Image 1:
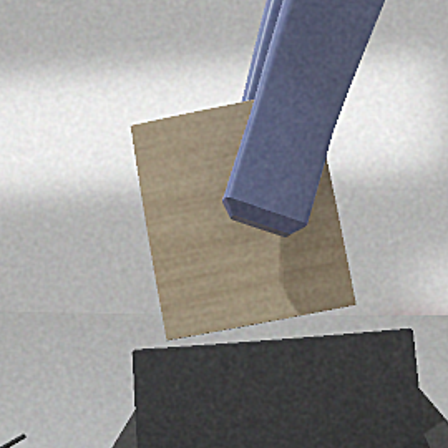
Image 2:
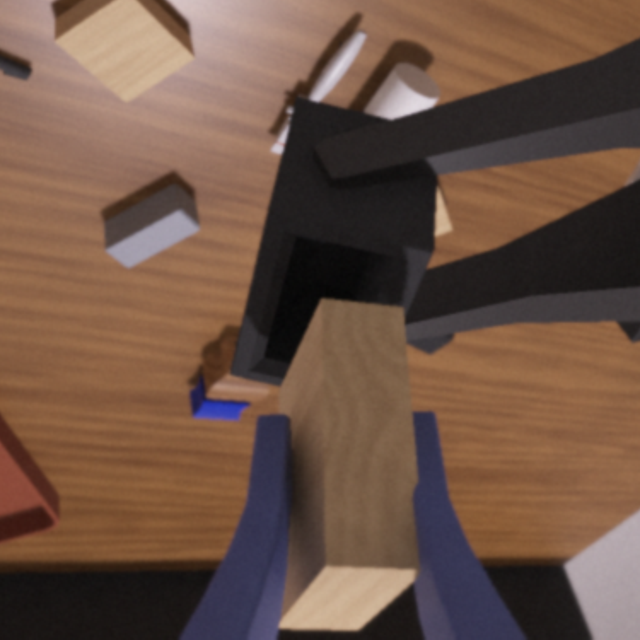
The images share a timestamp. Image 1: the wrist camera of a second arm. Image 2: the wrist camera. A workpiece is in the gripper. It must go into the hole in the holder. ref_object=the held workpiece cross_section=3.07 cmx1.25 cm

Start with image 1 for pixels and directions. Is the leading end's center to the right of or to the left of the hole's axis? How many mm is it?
left, 1 mm

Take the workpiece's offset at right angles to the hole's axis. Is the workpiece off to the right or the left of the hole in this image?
The left

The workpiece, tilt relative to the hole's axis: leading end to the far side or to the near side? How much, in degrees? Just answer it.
far side, 10°

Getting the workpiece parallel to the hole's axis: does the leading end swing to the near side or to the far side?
near side

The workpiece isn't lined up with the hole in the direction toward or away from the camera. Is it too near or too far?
Too near

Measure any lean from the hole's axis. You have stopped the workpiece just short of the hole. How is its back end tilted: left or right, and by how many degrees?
Left, 6°

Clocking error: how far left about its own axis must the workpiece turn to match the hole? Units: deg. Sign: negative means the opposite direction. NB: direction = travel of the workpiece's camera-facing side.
-3

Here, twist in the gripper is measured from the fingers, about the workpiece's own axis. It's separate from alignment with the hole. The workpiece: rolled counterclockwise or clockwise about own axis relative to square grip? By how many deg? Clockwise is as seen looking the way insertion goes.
clockwise, 15°
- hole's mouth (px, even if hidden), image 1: [273, 349]
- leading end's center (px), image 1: [262, 322]
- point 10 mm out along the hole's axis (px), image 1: [268, 292]
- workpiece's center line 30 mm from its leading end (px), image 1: [230, 149]
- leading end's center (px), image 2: [336, 351]
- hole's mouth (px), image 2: [322, 320]
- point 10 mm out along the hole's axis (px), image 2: [313, 372]
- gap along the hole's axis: 4 mm
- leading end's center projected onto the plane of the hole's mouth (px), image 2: [340, 329]
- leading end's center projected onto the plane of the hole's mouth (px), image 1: [264, 347]

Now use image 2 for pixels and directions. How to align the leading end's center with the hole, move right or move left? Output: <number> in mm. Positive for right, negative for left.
-3

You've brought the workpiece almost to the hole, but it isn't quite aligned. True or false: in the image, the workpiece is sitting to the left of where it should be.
False
